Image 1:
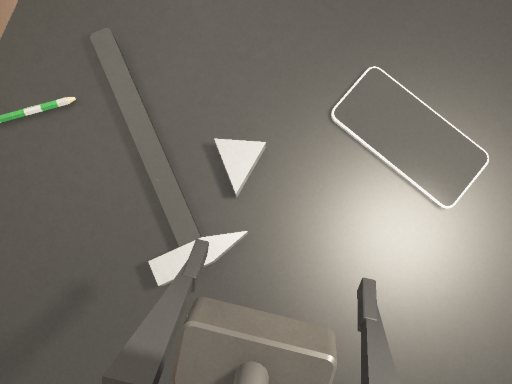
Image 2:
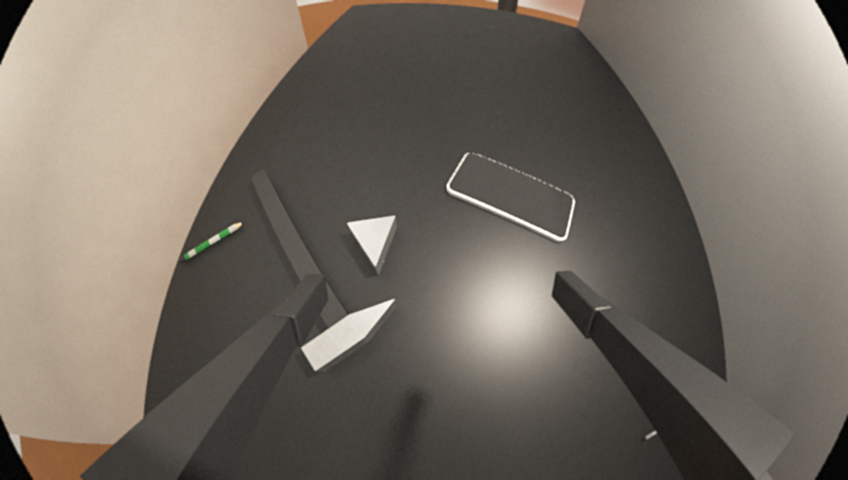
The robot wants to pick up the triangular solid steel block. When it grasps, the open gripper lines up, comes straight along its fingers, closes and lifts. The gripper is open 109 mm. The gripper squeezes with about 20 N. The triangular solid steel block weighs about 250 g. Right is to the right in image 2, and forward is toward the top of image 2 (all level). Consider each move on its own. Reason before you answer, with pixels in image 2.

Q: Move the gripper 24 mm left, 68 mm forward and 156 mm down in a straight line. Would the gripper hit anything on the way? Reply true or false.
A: Path of the gripper's tip: [443, 288] to [408, 273]
Height above the table: 152 mm to -5 mm
After 163 mm, a finger hits the table at [463, 279].
Answer: true

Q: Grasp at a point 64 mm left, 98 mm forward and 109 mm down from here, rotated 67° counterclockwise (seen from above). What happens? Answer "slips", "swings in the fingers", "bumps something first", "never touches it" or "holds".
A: Open fingertips: [338, 274] and [390, 184]
Their height above the table: 43 mm
Way in: clear.
Between the pads: nothing. They close 22 mm short of it.
Answer: never touches it
